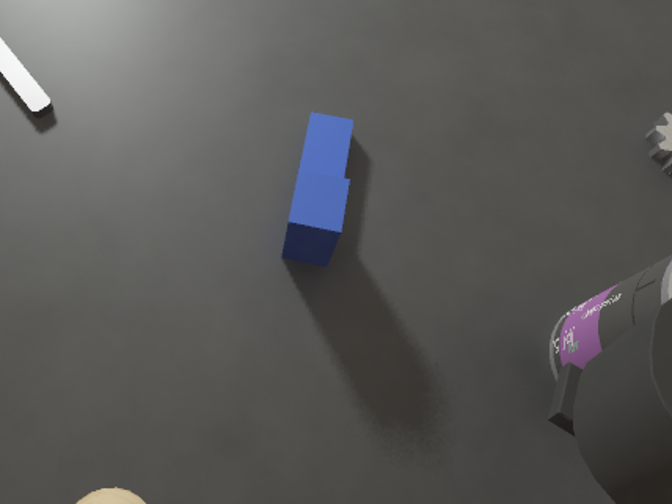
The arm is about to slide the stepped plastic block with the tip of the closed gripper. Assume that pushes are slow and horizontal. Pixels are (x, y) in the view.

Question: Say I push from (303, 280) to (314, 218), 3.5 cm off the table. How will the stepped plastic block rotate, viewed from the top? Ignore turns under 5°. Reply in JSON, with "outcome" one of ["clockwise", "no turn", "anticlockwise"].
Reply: {"outcome": "no turn"}
